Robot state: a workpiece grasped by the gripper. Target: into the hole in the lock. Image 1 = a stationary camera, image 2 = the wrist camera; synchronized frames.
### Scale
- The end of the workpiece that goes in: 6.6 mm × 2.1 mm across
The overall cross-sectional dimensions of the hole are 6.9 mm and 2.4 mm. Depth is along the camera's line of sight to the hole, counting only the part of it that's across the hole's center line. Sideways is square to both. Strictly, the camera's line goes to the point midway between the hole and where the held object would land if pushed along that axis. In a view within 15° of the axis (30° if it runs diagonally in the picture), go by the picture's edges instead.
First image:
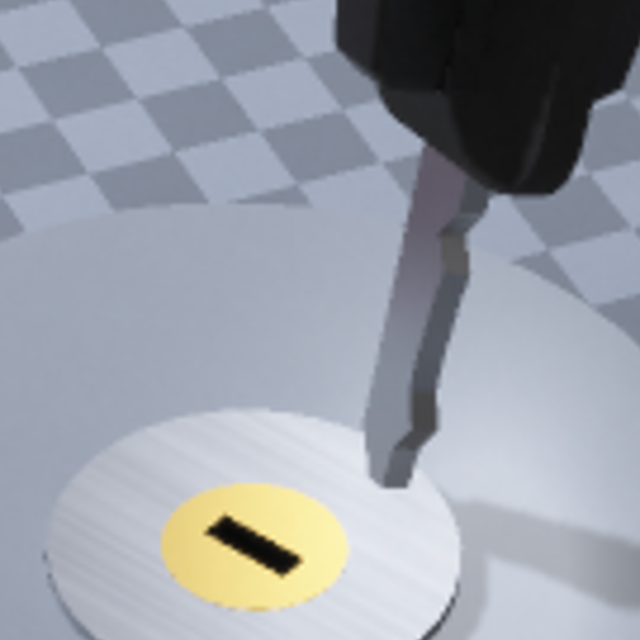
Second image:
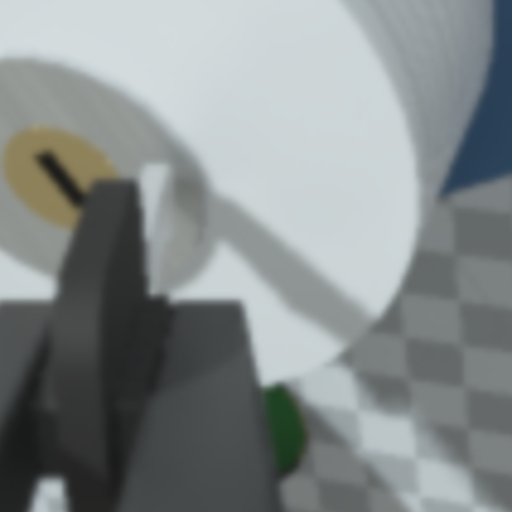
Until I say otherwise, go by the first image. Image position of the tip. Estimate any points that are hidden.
(388, 482)
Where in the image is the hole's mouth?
(254, 546)
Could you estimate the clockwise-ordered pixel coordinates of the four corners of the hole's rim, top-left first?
(203, 533), (225, 515), (305, 559), (283, 578)
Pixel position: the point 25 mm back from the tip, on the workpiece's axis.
(464, 135)
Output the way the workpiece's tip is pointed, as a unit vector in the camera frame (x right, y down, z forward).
[-0.20, 0.95, 0.24]
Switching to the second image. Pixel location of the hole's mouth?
(63, 180)
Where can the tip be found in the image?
(162, 184)
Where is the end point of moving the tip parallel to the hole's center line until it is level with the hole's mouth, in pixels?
(165, 179)
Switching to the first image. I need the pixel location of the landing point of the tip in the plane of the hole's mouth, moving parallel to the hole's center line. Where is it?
(387, 490)
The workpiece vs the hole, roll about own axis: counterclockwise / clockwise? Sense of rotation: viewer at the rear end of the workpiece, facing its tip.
clockwise
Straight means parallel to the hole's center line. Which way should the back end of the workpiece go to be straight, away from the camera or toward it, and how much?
Toward the camera, 22 degrees.
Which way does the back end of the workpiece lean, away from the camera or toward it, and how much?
Away from the camera, 22 degrees.
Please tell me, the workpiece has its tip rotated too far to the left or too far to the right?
Too far to the left.
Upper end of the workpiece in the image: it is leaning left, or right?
right
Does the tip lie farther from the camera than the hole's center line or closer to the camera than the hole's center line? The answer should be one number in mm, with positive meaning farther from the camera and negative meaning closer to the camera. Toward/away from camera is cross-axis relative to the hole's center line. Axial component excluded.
6.4
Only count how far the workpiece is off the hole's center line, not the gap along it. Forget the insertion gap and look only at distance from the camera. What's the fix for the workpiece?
Move it toward the camera.
